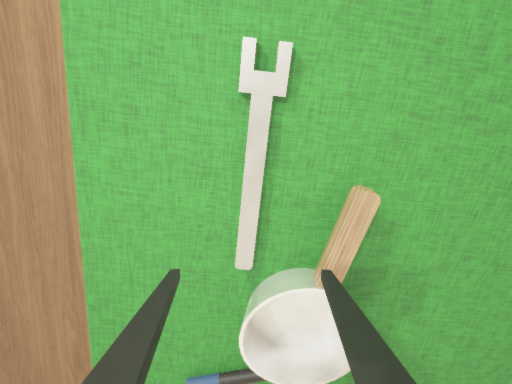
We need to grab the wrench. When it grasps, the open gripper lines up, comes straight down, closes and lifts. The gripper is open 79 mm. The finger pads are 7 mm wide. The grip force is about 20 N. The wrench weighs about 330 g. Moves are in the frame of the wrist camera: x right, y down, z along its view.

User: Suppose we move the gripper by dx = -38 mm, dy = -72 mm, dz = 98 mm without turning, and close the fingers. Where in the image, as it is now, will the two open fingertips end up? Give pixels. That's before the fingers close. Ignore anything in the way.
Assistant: [164, 161] and [254, 161]

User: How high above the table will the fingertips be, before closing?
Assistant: 7 mm

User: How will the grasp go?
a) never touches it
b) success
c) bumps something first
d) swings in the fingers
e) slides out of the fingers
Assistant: c
